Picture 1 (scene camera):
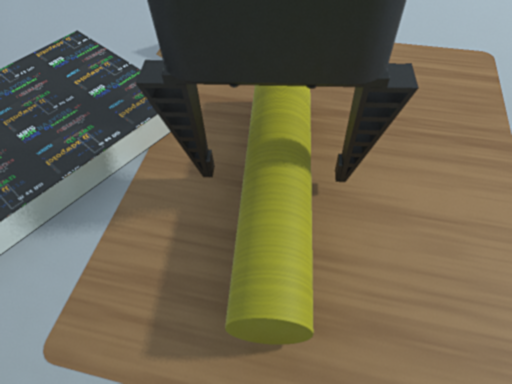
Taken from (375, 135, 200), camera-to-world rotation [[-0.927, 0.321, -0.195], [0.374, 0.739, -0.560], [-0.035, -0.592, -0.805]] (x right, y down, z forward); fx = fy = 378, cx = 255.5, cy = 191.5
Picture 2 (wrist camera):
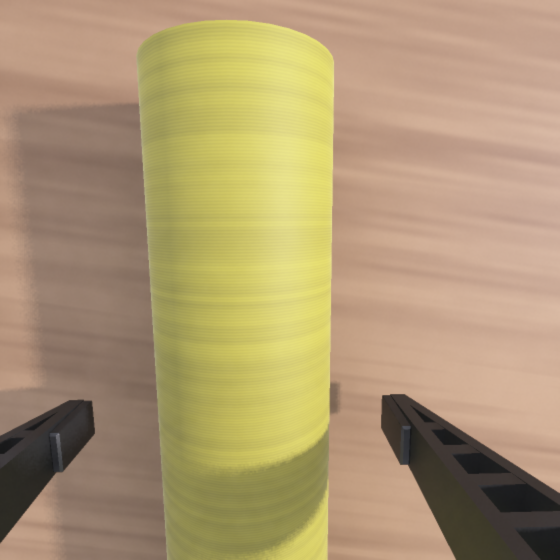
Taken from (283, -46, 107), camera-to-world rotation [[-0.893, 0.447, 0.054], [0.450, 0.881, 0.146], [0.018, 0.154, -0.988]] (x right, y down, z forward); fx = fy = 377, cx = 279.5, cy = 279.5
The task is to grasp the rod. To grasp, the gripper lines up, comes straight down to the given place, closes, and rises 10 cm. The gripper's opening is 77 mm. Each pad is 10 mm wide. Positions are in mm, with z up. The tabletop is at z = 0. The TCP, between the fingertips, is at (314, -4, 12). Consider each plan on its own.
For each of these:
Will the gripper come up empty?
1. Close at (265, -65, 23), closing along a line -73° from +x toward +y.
Yes.
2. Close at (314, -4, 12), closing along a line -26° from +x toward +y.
No.
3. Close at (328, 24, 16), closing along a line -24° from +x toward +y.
No.
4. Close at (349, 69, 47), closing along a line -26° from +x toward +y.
Yes.
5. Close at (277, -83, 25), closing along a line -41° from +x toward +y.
Yes.
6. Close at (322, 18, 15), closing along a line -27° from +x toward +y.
No.
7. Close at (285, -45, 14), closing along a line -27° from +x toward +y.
No.
